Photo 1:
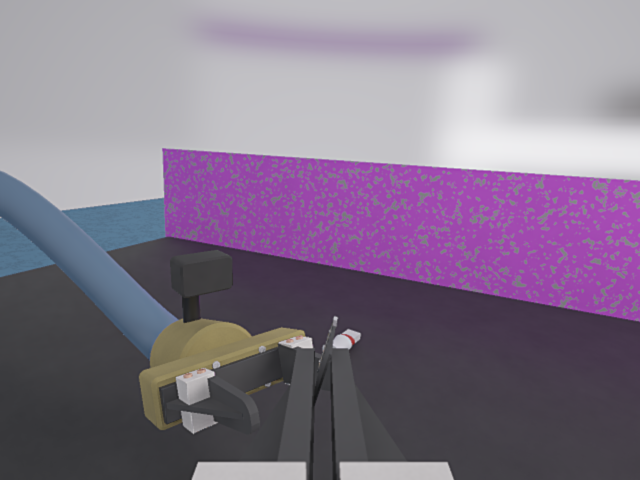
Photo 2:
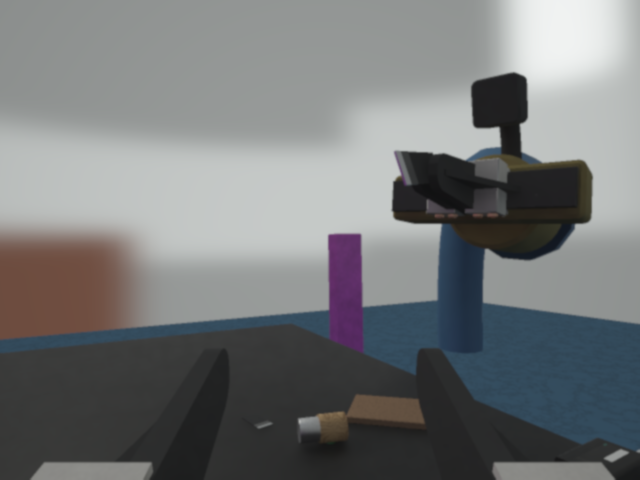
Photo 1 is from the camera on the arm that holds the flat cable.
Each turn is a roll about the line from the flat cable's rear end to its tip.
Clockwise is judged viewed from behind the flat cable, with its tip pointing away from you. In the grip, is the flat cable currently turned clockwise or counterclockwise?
clockwise

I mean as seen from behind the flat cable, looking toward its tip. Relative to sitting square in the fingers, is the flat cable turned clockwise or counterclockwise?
clockwise

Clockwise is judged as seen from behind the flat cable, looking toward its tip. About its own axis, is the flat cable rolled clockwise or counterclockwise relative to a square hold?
clockwise

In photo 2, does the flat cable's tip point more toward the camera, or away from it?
toward

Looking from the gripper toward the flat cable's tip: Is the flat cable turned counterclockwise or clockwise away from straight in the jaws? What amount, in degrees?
18 deg clockwise
